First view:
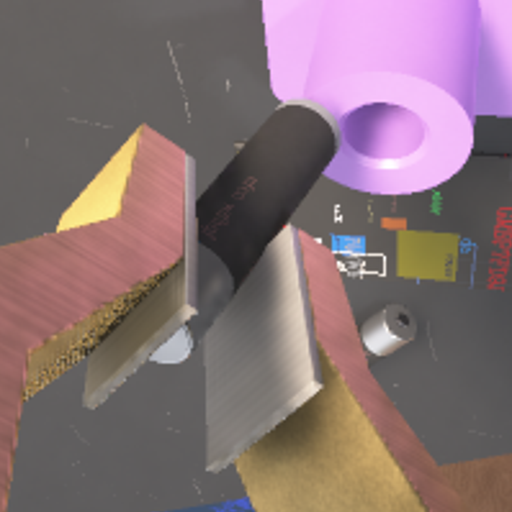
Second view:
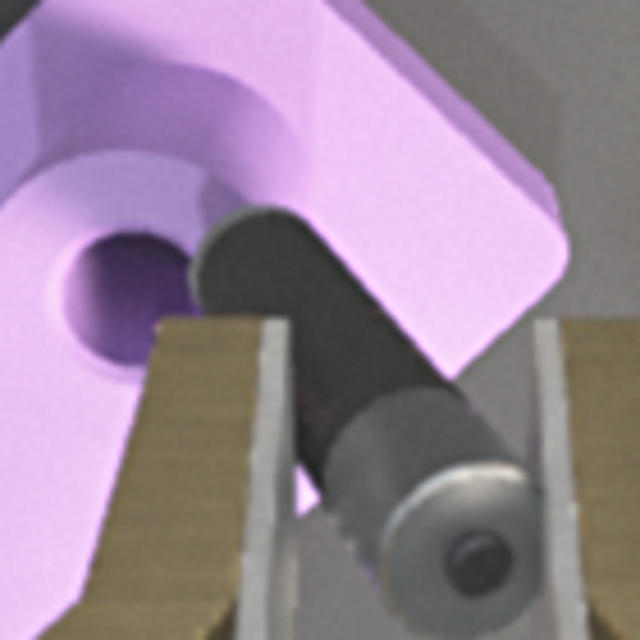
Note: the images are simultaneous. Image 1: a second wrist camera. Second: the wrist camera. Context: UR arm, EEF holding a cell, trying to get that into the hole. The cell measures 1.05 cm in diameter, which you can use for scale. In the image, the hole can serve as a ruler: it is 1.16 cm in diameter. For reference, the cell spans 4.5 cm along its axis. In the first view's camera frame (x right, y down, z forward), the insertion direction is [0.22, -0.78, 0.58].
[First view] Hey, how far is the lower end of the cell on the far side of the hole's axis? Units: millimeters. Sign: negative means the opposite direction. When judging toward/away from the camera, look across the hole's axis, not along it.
-2.5
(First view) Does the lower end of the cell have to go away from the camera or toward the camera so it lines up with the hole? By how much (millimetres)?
away, 2.5 mm
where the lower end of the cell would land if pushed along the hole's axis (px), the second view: x=261, y=252
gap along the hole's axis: 3.5 mm
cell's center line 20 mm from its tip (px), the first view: x=245, y=207
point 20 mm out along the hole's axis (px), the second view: x=89, y=419
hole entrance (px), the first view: x=382, y=137
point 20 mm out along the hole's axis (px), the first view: x=366, y=246
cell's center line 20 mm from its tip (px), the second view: x=337, y=375
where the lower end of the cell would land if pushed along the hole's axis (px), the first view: x=310, y=113
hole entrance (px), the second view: x=133, y=305
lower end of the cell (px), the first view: x=307, y=130
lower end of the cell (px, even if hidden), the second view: x=258, y=268
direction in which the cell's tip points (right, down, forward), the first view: [0.46, -0.57, 0.68]
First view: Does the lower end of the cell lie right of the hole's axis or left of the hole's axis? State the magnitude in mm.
left, 10.6 mm
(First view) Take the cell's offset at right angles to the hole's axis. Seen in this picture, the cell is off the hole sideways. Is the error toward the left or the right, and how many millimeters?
Toward the left, 10.6 mm
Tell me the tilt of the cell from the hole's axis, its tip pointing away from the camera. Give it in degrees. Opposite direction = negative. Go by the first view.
12
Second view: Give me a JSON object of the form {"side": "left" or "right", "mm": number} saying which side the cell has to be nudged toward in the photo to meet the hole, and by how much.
{"side": "left", "mm": 8.1}
